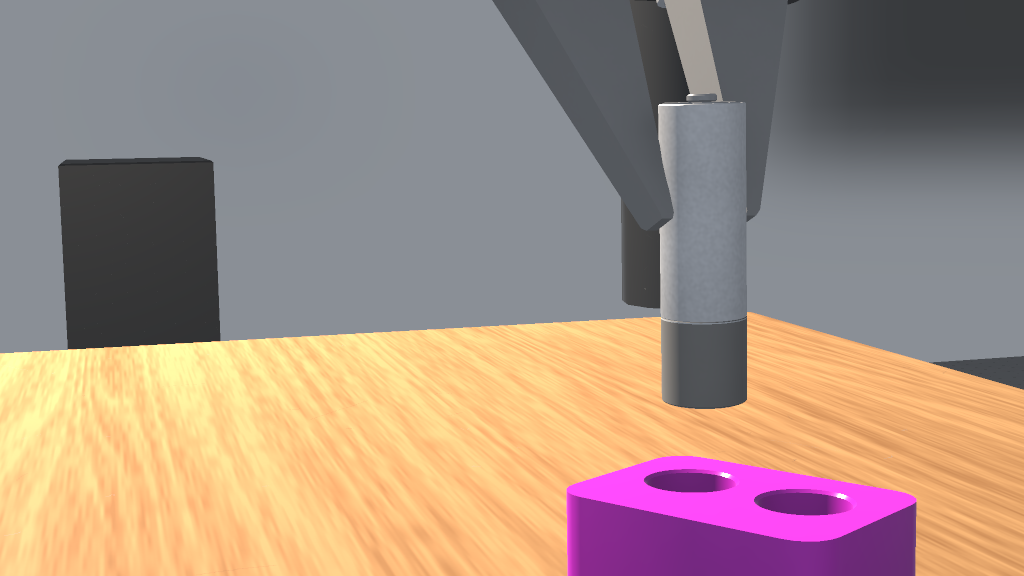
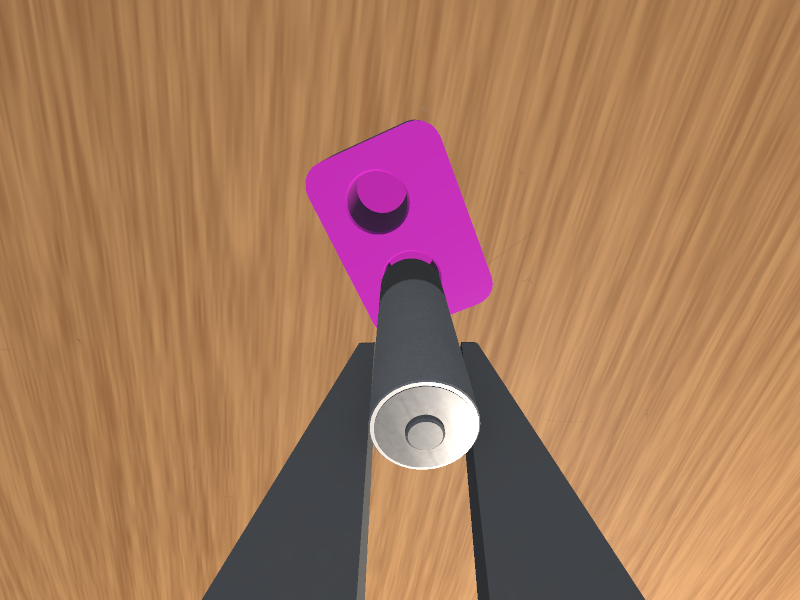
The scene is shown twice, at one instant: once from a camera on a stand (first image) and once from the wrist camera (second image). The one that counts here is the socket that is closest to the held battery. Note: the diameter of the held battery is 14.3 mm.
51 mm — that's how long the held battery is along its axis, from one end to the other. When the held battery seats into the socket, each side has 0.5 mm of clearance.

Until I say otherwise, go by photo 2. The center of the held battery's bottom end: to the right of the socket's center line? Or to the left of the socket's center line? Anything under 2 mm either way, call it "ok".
ok
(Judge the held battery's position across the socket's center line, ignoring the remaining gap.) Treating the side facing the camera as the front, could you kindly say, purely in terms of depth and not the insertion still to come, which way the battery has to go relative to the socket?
Toward the back
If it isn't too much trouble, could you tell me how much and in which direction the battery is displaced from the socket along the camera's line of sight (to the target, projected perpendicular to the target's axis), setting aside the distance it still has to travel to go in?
3.5 mm toward the camera
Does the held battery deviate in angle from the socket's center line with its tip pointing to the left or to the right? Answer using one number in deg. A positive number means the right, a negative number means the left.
-1
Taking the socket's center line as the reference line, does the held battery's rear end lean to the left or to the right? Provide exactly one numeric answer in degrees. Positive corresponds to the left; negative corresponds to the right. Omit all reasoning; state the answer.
-1
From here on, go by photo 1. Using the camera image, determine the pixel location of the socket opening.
(691, 480)
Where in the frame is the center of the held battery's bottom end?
(704, 400)
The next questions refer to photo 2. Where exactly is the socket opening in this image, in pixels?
(411, 278)
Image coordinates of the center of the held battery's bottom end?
(411, 286)
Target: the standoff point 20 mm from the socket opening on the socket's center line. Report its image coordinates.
(413, 310)
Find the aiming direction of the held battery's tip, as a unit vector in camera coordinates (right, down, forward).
[-0.04, -0.40, 0.92]
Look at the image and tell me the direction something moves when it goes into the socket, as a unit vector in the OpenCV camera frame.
[-0.02, -0.41, 0.91]
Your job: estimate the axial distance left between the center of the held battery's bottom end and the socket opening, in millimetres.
14.5 mm
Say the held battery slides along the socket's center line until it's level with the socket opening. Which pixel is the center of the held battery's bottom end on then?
(410, 266)
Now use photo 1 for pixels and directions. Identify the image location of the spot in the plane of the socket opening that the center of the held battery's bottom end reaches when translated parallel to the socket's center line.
(704, 484)
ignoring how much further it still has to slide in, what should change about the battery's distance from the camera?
make it farther
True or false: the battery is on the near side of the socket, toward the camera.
True
